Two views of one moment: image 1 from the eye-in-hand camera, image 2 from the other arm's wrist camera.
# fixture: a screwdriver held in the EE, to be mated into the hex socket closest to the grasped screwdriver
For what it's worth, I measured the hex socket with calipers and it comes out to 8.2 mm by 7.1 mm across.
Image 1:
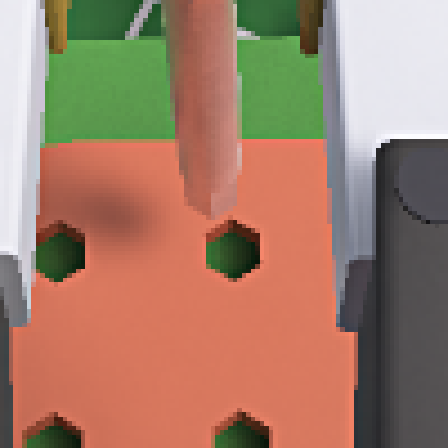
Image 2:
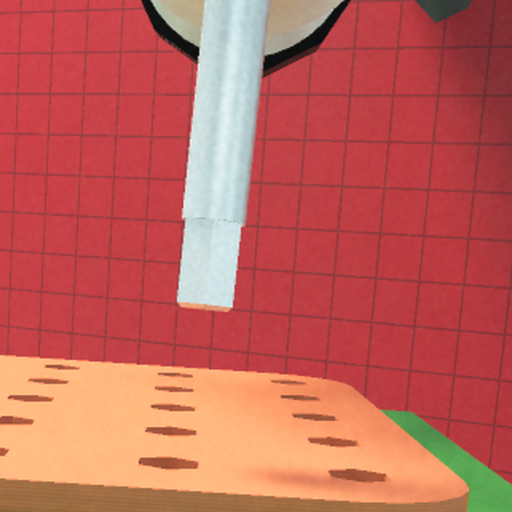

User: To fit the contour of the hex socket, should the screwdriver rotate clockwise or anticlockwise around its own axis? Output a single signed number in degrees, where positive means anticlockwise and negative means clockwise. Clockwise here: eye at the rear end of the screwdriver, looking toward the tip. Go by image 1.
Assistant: 1

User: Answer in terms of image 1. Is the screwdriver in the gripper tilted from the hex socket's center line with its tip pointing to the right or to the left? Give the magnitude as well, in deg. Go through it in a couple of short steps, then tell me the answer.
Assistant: Tip at (211,190)
30 mm back along its center line: (204,94)
If it were straight, that would be at (215,72)
The difference has a component of 9.4 px to the left
At about 9.22 px/mm, that's 9.4 / 9.22 = 1.0 mm
Its rear end leans asin(1.0 / 30) = 2° that way, so its tip points to the right
=> right, 2 degrees

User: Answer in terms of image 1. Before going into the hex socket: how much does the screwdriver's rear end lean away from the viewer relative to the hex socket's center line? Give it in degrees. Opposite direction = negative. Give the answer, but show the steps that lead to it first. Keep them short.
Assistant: Tip at (211,190)
30 mm back along its center line: (204,94)
If it were straight, that would be at (215,72)
The difference has a component of 22.2 px toward the viewer
At about 8.64 px/mm, that's 22.2 / 8.64 = 2.6 mm
Its rear end leans asin(2.6 / 30) = 5° that way, so its tip points away from the viewer
=> -5

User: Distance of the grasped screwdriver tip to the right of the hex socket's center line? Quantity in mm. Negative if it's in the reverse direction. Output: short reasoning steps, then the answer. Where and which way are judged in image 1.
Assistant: Tip at (211,190), hex socket at (232,249)
Gap along the axis ≈ 18.4 mm
Pushed straight in, it lands at (210,250)
Its miss has a component of 22.6 px to the left
Scale that way ≈ 7.69 px/mm
Offset = 22.6 / 7.69 = 2.9 mm
=> -2.9
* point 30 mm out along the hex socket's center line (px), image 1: (238,146)
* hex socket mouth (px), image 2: (168,463)
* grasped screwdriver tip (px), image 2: (204,309)
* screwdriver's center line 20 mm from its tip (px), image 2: (223,134)
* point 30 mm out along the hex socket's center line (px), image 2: (185,205)
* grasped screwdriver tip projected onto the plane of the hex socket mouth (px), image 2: (193,464)
